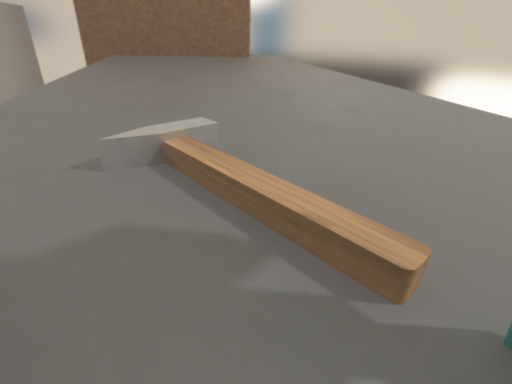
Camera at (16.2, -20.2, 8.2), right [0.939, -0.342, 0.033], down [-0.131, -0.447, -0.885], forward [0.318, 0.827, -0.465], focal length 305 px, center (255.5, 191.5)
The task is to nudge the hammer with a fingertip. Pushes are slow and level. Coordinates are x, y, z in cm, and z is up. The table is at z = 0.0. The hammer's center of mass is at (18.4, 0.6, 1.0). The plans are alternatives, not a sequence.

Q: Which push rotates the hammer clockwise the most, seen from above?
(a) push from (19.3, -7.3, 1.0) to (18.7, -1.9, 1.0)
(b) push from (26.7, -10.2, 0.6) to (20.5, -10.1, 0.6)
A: (b)

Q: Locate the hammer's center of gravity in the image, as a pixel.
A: (179, 145)

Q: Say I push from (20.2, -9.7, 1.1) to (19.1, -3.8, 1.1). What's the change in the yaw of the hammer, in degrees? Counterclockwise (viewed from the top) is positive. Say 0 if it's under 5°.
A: 10

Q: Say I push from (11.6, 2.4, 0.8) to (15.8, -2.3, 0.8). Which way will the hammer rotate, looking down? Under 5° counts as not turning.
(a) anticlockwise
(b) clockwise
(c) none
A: a

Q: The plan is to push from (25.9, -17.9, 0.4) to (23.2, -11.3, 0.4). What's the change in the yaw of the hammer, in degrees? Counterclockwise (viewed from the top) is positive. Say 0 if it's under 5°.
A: 0

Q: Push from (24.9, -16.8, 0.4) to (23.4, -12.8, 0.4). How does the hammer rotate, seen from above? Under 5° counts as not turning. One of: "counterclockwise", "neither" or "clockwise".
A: neither

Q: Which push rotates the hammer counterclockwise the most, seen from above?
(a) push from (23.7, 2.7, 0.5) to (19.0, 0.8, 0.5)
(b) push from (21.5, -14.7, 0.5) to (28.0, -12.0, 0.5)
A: (b)

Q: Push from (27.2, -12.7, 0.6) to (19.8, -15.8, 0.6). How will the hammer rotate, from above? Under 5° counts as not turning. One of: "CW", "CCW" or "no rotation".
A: CW

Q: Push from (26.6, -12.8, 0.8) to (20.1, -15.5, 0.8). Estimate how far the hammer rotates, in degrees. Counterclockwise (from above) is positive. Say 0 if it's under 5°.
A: -21

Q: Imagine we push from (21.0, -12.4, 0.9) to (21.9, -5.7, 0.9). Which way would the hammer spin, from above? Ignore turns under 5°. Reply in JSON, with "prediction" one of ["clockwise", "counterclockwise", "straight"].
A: {"prediction": "counterclockwise"}

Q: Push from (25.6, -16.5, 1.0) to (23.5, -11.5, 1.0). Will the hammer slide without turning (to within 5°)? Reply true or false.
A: true

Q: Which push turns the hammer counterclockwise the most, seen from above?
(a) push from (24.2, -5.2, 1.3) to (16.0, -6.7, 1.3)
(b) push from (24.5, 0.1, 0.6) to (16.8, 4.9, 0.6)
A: (b)
